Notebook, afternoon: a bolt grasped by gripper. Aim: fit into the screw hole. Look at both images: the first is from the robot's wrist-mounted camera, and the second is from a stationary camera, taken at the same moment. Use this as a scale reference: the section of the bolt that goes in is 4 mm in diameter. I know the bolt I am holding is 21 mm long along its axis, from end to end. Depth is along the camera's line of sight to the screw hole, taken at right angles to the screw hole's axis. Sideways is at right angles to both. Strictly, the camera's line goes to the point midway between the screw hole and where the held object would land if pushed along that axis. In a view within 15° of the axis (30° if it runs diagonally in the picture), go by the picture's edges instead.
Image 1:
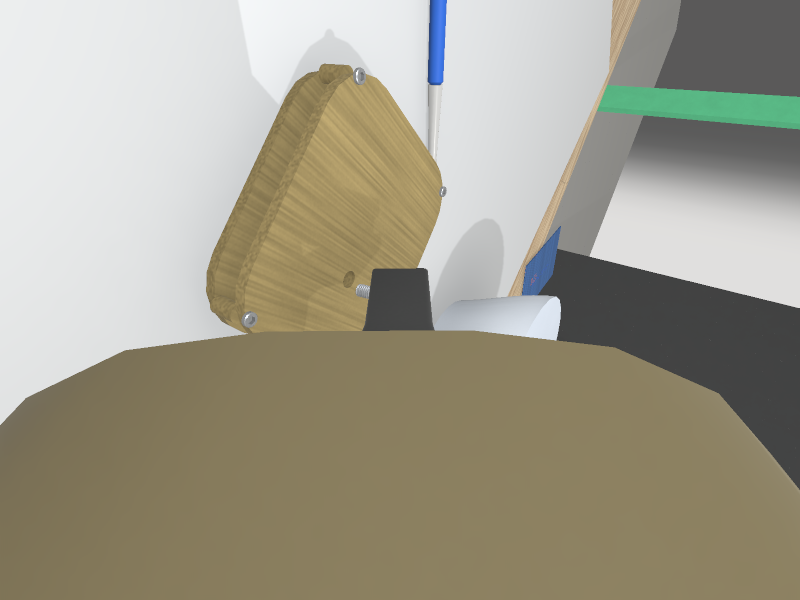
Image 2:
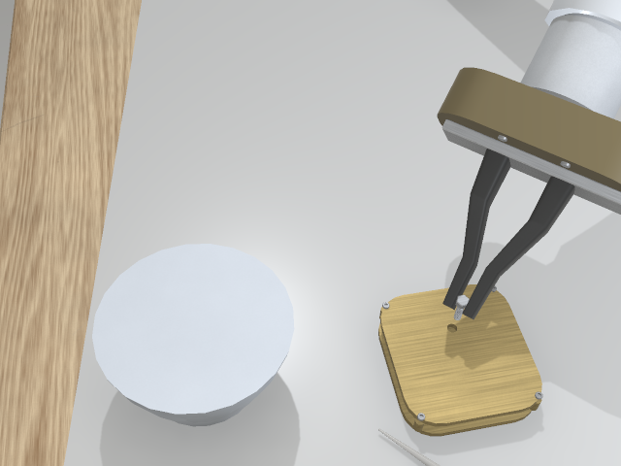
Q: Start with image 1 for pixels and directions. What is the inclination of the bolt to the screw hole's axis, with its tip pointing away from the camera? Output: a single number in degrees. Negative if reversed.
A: -4
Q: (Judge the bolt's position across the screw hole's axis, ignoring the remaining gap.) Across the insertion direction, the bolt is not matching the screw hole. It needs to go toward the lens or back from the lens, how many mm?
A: Back from the lens, 2.7 mm.
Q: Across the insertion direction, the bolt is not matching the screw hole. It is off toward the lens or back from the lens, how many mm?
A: Toward the lens, 2.7 mm.
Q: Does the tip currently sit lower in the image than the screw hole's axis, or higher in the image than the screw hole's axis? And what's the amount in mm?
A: 2.0 mm lower
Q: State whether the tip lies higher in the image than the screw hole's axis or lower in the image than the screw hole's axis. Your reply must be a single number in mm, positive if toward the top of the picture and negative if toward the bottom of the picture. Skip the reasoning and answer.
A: -2.0
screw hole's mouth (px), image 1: [349, 279]
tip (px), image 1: [358, 290]
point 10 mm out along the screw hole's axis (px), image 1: [374, 288]
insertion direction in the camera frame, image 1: [-0.83, -0.30, 0.48]
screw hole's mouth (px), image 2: [452, 328]
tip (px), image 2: [457, 317]
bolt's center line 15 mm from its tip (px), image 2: [461, 304]
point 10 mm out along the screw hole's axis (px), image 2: [455, 318]
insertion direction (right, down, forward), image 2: [-0.03, 0.63, 0.77]
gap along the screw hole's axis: 6.8 mm
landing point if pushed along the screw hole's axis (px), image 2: [455, 324]
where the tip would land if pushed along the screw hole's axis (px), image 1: [342, 283]
